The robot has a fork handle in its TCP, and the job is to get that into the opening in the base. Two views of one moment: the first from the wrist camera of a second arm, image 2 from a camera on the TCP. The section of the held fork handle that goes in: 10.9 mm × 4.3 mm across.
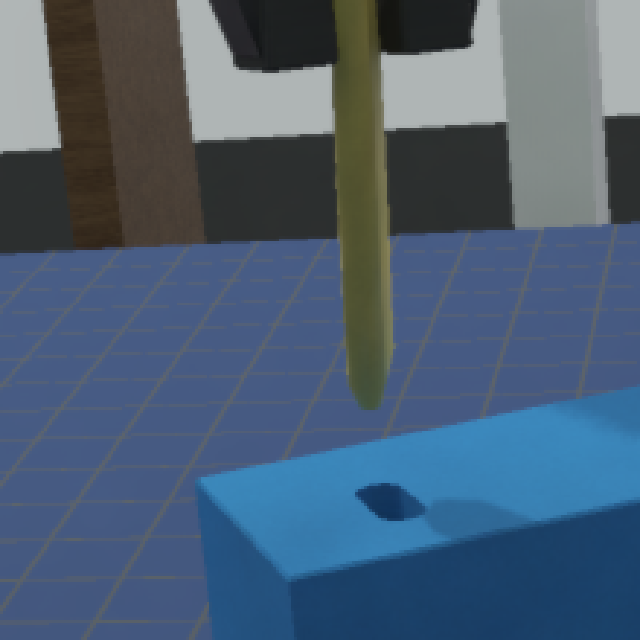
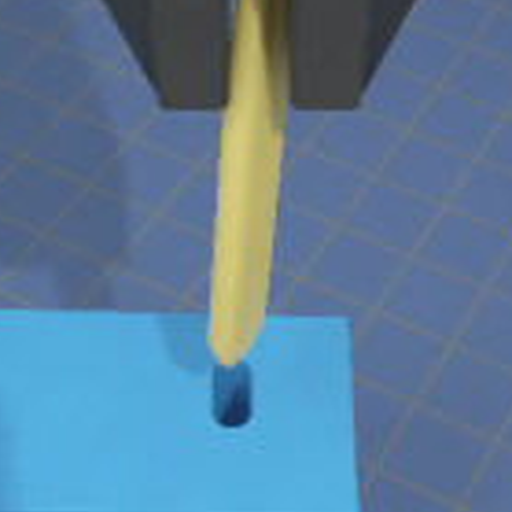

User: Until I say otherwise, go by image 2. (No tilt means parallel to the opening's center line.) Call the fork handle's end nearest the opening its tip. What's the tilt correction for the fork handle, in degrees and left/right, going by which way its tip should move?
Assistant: 2° right

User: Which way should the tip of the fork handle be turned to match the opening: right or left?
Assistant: Right

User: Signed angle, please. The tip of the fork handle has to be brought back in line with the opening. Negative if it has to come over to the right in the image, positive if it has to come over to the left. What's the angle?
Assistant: -2°

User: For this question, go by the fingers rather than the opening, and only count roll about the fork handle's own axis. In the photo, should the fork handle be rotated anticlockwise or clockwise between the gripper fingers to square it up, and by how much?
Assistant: It should be rotated 27° anticlockwise between the fingers.

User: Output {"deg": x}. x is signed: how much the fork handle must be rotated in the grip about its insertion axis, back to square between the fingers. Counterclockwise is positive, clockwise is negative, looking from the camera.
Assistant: {"deg": 27}

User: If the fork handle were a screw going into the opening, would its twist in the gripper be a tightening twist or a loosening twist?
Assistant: It would be a tightening twist of 27 degrees.

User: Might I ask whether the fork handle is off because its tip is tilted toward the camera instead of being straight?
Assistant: Yes

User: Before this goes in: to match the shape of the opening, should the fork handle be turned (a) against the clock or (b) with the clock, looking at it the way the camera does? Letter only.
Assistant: a

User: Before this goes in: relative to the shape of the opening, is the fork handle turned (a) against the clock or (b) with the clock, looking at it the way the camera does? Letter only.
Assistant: b

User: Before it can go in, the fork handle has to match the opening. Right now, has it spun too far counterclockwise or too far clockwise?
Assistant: clockwise

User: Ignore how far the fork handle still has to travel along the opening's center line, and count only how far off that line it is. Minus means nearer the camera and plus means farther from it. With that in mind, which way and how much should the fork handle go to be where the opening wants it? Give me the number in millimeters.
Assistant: +2 mm
